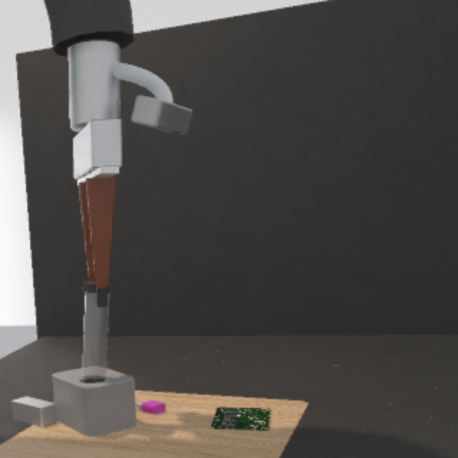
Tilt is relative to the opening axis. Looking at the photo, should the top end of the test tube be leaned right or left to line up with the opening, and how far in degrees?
Left, 5.6°
